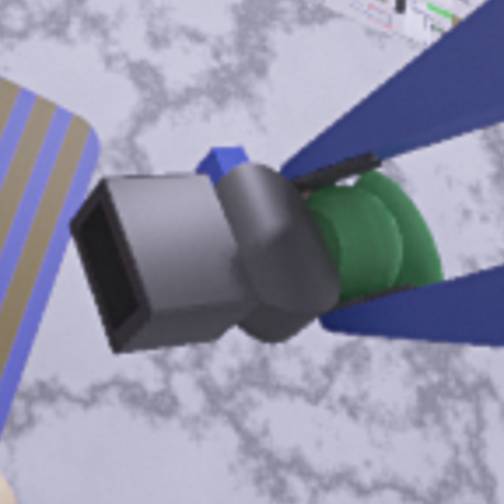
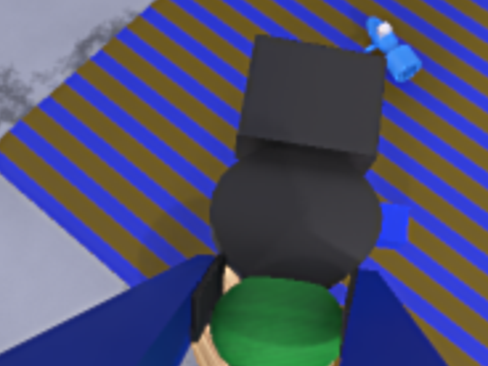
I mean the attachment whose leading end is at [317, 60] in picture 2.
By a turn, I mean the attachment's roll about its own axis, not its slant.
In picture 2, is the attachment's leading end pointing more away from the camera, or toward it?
Away

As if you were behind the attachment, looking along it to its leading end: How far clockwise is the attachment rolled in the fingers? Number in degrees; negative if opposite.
12

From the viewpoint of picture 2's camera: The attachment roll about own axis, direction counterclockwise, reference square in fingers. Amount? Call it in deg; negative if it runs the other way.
-12
